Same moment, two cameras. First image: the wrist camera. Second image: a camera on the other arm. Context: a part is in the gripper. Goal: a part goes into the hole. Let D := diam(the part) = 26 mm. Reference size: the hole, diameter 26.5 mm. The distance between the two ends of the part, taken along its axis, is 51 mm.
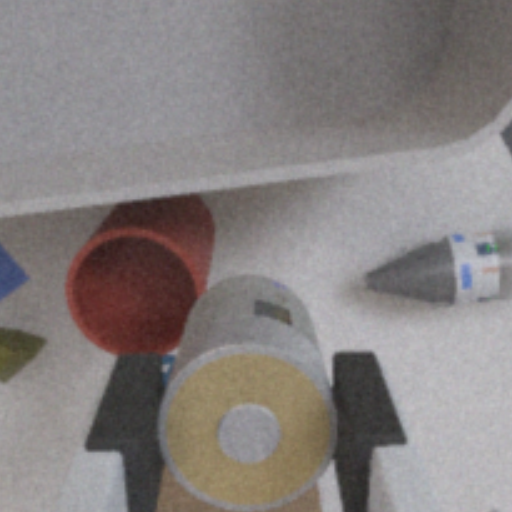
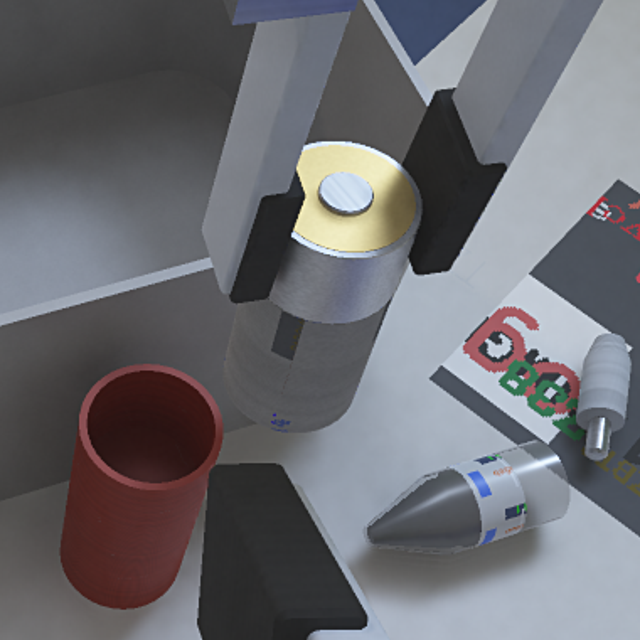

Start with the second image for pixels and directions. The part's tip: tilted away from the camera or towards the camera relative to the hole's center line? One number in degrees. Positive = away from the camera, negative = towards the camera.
-3.8
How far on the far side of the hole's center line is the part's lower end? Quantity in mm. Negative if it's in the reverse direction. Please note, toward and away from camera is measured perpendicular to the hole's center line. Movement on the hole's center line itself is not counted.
9.4
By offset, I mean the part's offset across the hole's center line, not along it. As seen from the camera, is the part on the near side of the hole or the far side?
far
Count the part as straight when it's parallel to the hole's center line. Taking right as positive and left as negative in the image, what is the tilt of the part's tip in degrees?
2.5°
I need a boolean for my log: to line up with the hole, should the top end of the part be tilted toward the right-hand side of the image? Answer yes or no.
yes
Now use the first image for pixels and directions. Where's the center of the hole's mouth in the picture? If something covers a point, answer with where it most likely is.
x=135, y=296
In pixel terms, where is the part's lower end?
x=250, y=338
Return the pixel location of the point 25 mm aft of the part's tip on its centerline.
x=249, y=376
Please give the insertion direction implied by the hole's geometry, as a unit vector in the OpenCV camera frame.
[-0.08, -0.41, 0.91]
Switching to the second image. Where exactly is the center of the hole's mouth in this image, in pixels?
x=151, y=425
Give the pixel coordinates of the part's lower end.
x=288, y=378
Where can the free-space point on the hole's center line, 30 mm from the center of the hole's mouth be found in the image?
x=171, y=344
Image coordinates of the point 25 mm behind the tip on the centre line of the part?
x=314, y=295
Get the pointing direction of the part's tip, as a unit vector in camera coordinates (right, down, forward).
[-0.04, 0.49, 0.87]
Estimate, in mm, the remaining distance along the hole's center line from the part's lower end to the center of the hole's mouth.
16.7 mm
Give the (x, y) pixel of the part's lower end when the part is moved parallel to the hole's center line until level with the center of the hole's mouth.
x=271, y=421
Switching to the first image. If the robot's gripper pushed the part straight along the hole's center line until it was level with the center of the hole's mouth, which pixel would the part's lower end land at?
x=250, y=312
